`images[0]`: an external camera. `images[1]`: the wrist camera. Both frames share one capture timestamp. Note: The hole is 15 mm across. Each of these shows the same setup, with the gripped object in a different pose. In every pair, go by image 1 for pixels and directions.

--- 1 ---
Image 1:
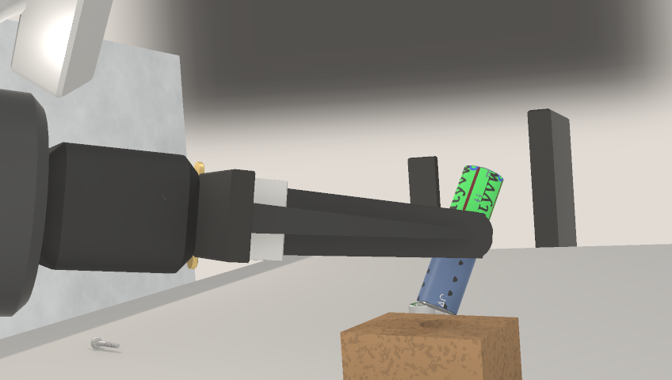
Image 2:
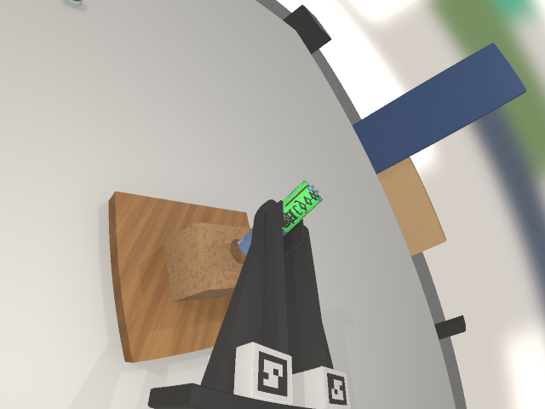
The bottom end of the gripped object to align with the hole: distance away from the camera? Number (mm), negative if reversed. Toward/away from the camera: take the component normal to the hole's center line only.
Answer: 1.4

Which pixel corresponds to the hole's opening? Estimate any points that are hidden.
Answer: (441, 323)

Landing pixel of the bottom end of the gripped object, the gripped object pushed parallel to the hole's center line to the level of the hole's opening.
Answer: (437, 324)

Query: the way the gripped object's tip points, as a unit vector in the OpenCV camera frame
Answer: [-0.36, 0.92, -0.17]

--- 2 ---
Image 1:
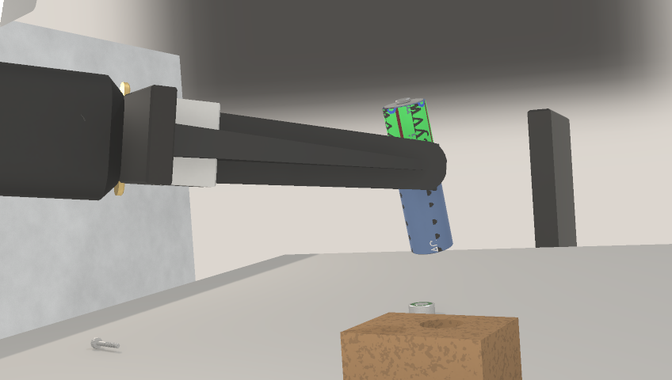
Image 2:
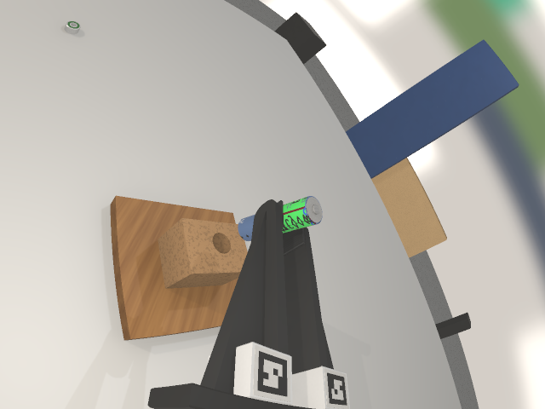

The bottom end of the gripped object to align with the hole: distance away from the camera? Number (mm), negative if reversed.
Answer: 1.2

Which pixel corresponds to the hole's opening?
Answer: (441, 323)

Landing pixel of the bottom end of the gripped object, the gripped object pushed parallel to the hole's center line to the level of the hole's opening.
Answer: (437, 324)

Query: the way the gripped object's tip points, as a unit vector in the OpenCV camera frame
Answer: [0.21, 0.96, 0.20]

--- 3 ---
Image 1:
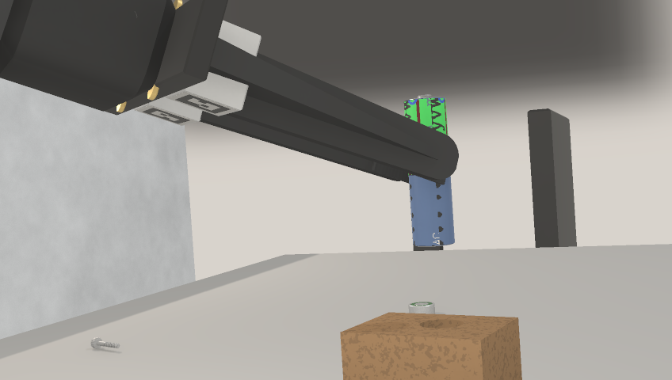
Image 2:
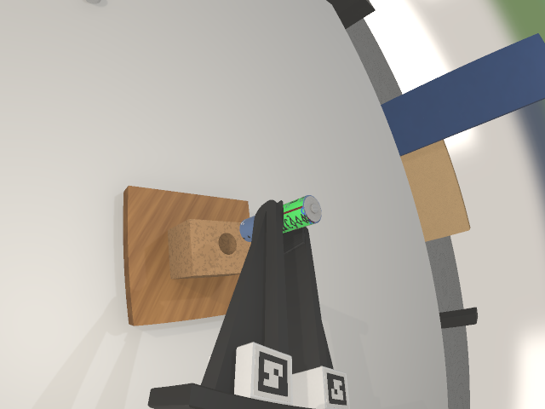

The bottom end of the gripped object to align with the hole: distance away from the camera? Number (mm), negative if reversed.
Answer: -4.1

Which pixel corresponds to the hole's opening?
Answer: (441, 323)

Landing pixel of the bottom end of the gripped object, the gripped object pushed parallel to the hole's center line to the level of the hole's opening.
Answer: (438, 321)

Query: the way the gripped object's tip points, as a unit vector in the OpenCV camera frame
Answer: [0.07, 1.00, 0.02]

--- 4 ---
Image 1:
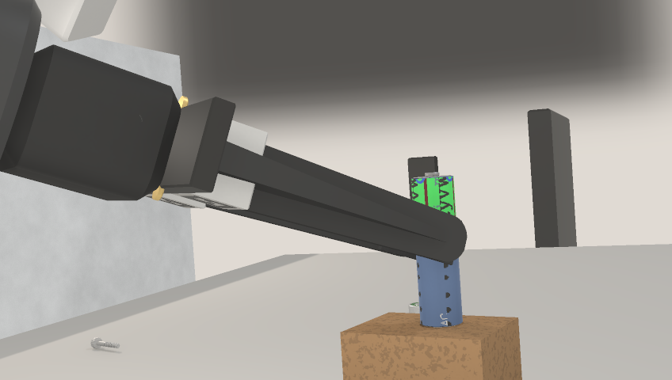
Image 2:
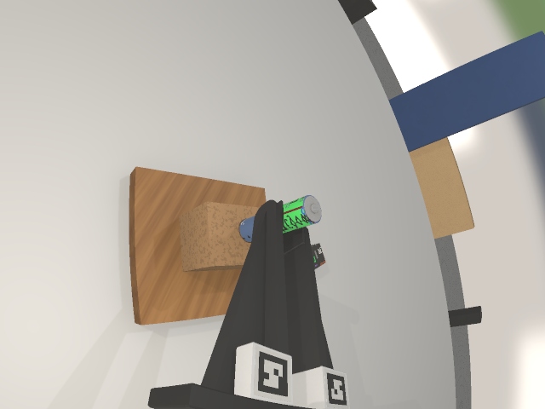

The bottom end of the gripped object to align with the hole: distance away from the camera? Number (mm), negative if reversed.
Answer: 0.0

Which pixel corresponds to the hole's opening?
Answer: (441, 323)

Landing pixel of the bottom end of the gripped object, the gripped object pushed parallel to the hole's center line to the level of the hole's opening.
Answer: (441, 323)

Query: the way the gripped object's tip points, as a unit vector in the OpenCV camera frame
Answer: [0.07, 1.00, 0.02]
